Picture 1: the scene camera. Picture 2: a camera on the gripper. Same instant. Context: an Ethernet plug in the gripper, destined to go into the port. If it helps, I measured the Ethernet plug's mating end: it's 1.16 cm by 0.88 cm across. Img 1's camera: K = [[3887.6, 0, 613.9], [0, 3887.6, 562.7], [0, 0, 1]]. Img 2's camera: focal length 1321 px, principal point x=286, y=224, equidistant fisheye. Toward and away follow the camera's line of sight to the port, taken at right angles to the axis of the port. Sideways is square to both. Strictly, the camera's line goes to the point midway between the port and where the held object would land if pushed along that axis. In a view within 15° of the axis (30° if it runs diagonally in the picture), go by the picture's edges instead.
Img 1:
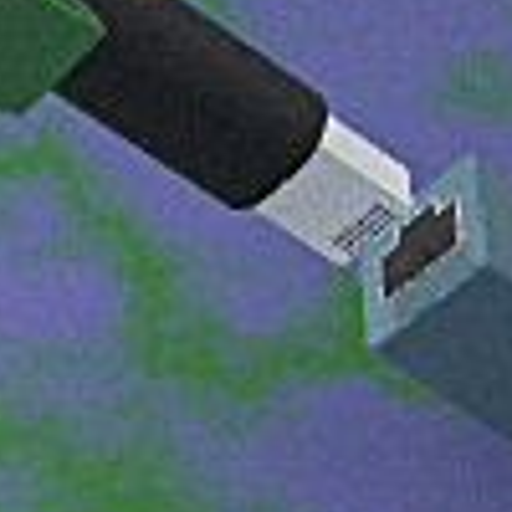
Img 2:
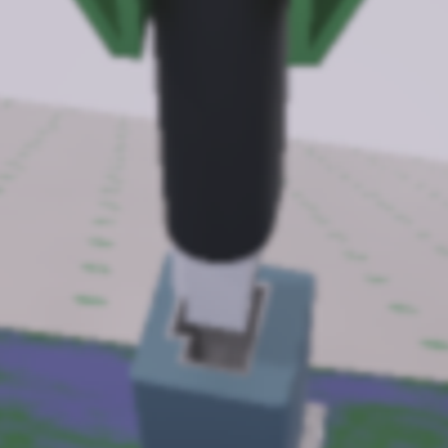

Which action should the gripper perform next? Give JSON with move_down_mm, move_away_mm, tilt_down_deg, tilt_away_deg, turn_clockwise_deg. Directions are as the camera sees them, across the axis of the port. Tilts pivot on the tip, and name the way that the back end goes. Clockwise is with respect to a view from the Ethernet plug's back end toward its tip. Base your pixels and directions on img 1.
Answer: {"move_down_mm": 0.1, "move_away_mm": 0.2, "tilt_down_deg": 0, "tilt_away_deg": 0, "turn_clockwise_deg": 1}
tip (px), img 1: x=376, y=219
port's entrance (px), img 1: x=419, y=250
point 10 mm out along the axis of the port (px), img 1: x=356, y=207
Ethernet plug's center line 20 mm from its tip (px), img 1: x=245, y=131
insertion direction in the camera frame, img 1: [0.68, 0.44, 0.58]
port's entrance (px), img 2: x=225, y=323
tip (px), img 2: x=225, y=286
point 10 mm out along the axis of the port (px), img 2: x=224, y=273
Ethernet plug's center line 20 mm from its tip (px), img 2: x=224, y=173
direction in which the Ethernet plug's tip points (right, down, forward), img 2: [-0.03, 0.62, 0.79]
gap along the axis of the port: 7 mm
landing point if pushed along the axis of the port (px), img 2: x=226, y=321
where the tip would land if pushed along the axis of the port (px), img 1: x=421, y=249
